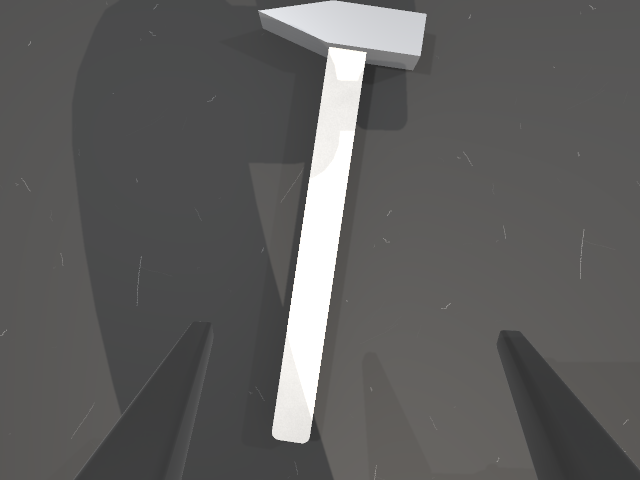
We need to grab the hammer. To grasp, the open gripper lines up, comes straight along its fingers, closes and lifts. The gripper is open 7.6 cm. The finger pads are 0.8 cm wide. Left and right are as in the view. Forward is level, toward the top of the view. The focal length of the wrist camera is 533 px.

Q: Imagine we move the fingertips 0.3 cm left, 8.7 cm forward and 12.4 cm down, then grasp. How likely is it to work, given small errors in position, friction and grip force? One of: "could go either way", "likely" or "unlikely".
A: could go either way

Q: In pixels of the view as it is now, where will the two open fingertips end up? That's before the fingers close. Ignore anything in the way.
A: [257, 117] and [408, 121]

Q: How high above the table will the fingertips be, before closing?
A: 1.4 cm
